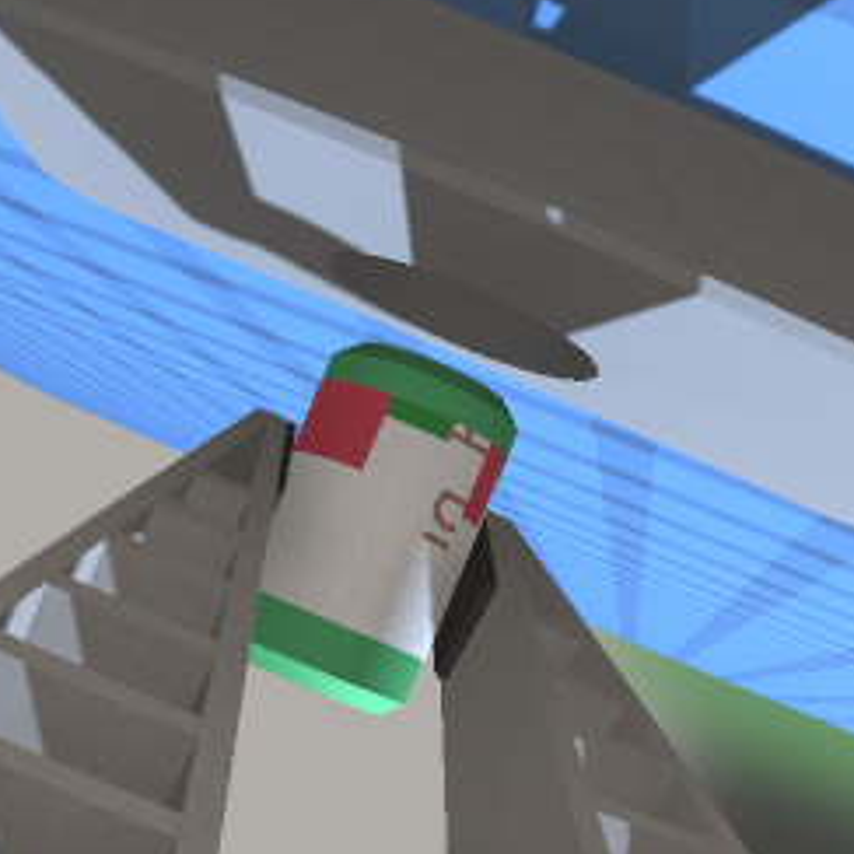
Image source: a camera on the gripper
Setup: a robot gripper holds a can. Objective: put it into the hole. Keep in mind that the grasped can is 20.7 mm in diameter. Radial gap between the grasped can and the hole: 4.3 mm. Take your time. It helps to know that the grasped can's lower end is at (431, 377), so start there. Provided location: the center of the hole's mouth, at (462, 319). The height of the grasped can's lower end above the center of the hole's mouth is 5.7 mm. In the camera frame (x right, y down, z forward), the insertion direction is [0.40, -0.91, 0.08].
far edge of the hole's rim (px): (451, 343)
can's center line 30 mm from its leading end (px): (317, 648)
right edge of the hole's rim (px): (596, 377)
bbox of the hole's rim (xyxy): [328, 252, 598, 380]
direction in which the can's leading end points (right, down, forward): [0.39, -0.91, 0.13]
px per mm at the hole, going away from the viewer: 2.0
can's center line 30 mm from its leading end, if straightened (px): (315, 647)
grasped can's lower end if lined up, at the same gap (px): (439, 371)
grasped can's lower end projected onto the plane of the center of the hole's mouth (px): (453, 327)
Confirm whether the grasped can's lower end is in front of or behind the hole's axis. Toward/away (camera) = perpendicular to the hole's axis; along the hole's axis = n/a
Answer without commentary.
behind
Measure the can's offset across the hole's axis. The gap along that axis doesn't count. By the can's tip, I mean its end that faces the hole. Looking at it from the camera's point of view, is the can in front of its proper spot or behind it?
behind
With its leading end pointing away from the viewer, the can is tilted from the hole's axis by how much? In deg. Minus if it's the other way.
+2.7
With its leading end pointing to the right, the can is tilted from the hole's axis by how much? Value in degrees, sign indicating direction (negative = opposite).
-0.5
